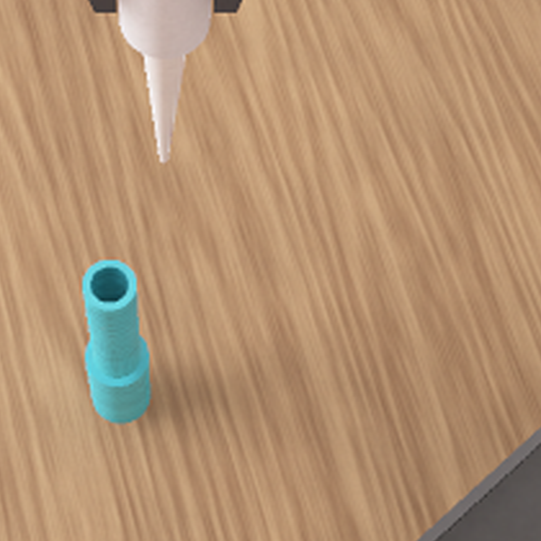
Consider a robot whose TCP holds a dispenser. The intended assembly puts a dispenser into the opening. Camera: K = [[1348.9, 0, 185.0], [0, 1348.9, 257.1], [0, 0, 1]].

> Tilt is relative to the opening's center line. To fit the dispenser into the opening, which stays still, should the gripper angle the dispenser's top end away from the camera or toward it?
Angle the top end 3.1 degrees away from the camera.

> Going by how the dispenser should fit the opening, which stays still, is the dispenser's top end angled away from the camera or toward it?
The top end is angled 3.1 degrees toward the camera.

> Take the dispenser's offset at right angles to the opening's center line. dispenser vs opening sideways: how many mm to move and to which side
11 mm, left
